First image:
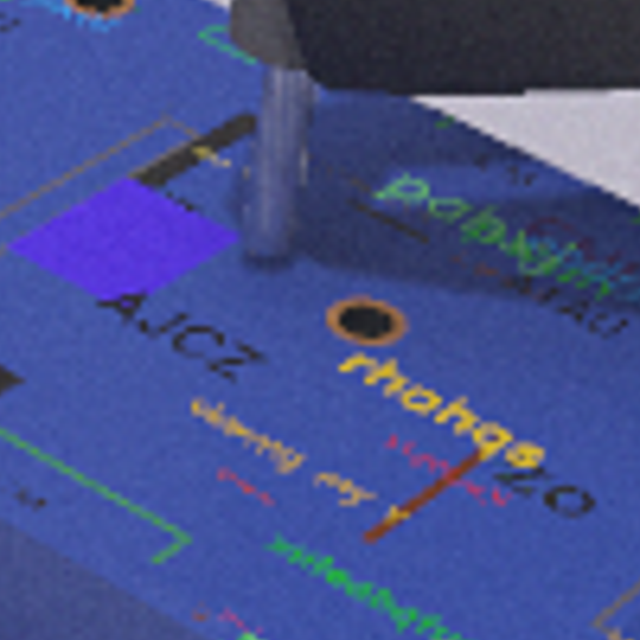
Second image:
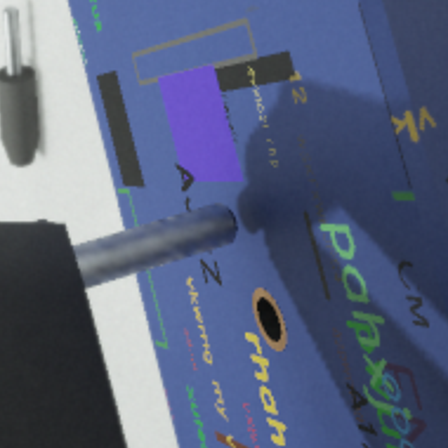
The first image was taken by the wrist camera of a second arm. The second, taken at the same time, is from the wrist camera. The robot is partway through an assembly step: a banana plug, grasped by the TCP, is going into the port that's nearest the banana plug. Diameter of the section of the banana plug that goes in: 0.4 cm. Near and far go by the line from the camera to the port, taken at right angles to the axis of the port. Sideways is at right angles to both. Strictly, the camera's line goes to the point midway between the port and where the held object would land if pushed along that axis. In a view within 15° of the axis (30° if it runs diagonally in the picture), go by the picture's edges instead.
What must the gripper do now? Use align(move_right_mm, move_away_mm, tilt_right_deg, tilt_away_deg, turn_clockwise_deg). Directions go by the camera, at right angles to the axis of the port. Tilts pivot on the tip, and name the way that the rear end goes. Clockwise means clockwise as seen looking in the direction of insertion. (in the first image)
align(8.1, -5.6, -1, -1, 0)
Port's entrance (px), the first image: [366, 322]
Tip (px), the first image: [266, 246]
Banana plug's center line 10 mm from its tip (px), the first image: [283, 131]
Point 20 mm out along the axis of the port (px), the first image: [400, 88]
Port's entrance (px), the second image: [269, 319]
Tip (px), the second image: [229, 221]
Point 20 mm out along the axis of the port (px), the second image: [75, 383]
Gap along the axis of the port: 1.6 mm
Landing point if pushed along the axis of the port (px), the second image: [244, 216]
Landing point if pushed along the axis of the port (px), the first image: [263, 264]
